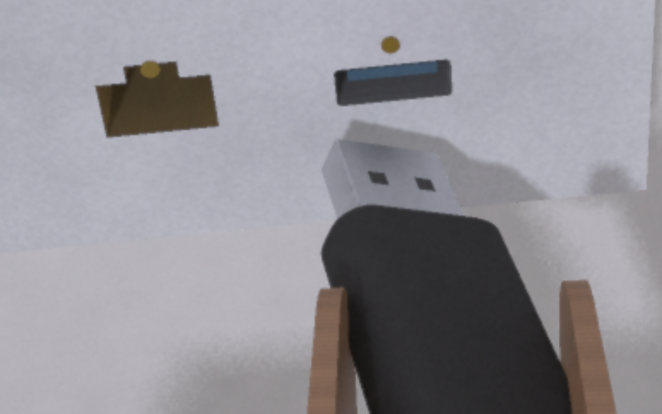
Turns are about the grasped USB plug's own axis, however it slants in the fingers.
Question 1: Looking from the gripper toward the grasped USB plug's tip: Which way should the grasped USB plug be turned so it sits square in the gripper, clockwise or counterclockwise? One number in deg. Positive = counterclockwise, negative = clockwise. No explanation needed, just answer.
+26
